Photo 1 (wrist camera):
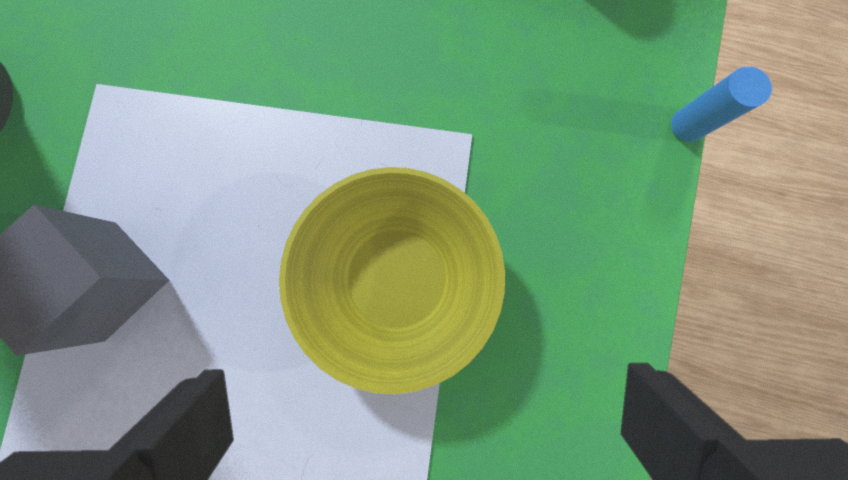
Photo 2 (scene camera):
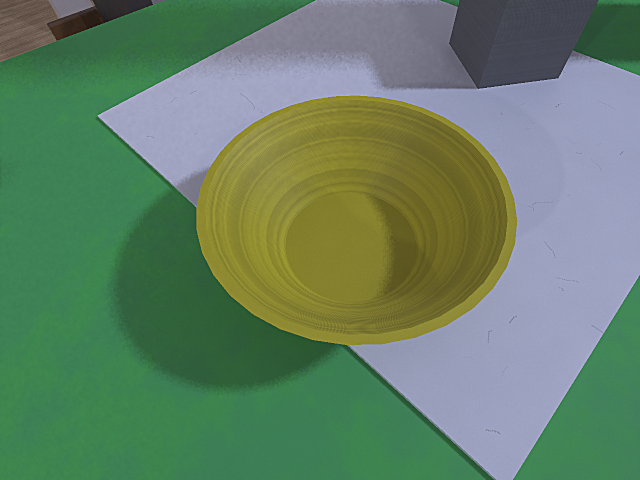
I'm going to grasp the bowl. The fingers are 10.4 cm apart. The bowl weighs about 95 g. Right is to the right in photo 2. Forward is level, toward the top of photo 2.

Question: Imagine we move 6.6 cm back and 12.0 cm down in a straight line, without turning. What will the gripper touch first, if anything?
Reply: Nothing
